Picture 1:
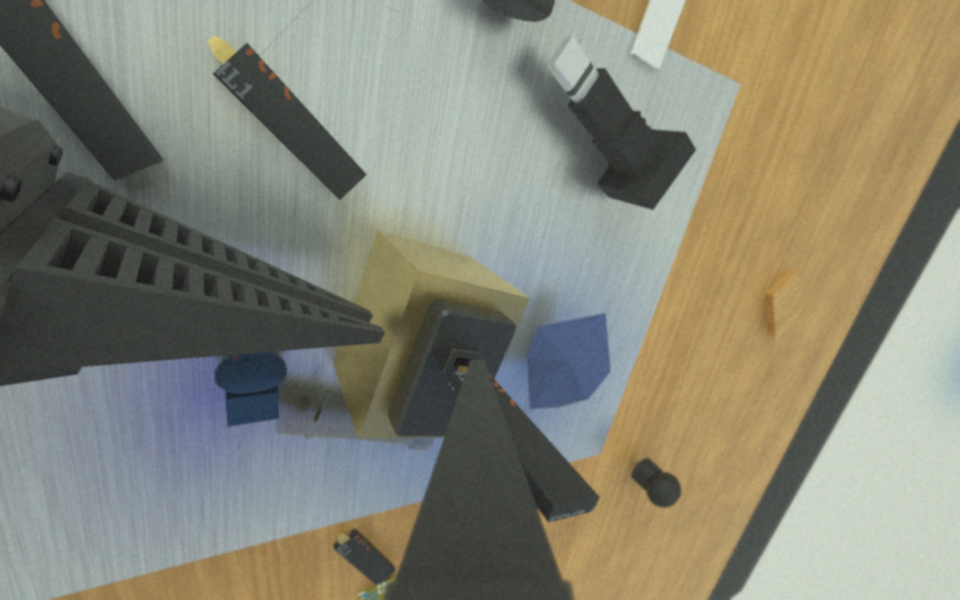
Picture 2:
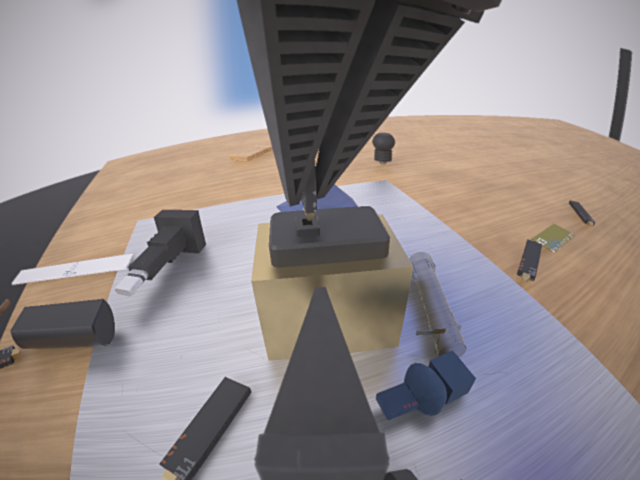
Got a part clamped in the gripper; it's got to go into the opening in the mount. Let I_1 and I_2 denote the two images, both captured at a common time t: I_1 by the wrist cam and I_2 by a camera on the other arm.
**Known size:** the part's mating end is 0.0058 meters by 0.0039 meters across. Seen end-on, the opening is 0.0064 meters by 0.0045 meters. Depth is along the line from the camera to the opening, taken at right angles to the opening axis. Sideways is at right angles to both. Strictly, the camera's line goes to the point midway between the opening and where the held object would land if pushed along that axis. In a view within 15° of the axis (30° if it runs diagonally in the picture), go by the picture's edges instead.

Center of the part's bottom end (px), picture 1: [461, 368]
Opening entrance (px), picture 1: [462, 363]
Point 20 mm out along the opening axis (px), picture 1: [489, 396]
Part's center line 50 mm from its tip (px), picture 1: [545, 473]
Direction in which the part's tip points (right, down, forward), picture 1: [-0.46, -0.40, 0.79]
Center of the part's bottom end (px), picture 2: [309, 219]
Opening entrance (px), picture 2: [307, 221]
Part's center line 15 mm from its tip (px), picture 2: [307, 187]
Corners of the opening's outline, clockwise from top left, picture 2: [301, 218], [311, 218], [312, 224], [302, 225]
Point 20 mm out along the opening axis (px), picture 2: [304, 179]
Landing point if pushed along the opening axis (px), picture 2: [309, 222]
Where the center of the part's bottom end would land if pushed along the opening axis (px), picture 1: [458, 365]
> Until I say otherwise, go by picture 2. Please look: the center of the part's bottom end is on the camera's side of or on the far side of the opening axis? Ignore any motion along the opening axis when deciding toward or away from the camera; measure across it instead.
Camera's side
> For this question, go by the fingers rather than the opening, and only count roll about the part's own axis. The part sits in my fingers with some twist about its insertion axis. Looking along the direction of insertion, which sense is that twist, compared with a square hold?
Clockwise
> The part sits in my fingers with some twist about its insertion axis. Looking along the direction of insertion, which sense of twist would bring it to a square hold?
Counterclockwise
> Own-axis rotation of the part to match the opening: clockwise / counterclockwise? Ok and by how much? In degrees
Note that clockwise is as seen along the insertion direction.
Clockwise, 5°
